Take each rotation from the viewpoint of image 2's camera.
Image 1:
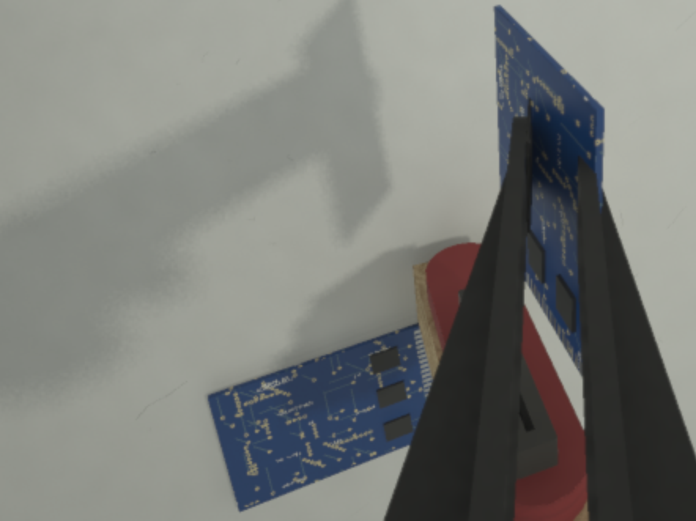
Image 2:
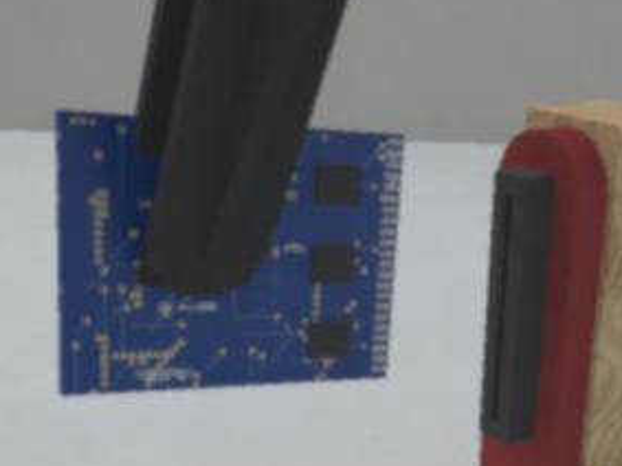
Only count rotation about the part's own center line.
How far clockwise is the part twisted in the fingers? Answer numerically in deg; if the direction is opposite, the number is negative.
-26.8
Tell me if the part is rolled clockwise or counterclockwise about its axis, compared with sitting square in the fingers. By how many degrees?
Counterclockwise, 26.8°
